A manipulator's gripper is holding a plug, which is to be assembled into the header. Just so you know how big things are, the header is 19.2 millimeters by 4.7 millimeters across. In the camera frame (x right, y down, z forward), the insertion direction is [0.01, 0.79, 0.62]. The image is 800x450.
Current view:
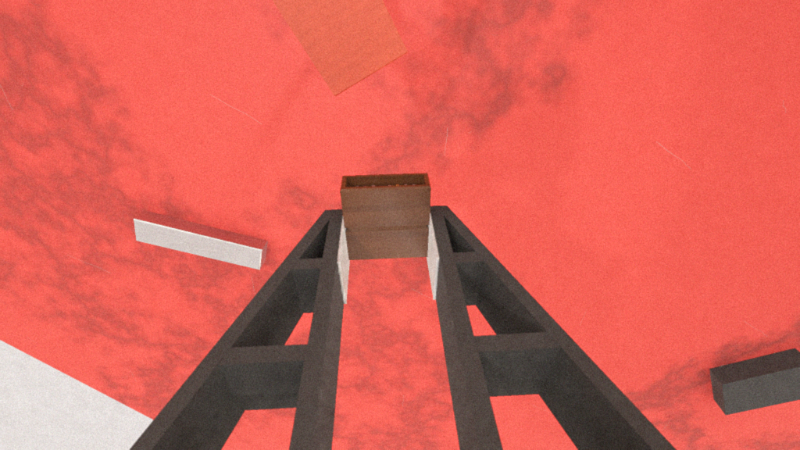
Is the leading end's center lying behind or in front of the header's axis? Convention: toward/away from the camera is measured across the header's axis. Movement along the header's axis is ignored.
behind
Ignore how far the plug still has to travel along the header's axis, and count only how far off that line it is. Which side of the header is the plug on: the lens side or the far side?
the far side
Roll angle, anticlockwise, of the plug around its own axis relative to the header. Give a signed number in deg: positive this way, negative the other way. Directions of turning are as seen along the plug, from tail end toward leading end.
+2
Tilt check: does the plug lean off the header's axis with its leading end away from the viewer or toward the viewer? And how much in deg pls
toward, 3°
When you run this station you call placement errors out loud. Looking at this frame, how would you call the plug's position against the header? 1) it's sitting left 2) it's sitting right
1
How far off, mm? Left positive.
2 mm
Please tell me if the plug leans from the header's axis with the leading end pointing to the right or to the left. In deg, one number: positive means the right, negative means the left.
+28
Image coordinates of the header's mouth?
[385, 180]
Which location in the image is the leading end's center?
[370, 73]
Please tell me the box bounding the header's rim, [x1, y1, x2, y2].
[345, 174, 425, 187]
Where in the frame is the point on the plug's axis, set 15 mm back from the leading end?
[332, 5]
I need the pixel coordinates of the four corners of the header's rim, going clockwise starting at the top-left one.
[346, 177], [423, 174], [425, 184], [345, 187]
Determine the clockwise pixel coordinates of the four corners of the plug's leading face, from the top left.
[336, 91], [406, 48], [408, 52], [335, 97]
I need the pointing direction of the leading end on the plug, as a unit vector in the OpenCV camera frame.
[0.48, 0.70, 0.53]
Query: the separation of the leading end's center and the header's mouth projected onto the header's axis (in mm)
22 mm
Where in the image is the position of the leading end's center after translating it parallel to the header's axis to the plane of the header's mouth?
[375, 161]
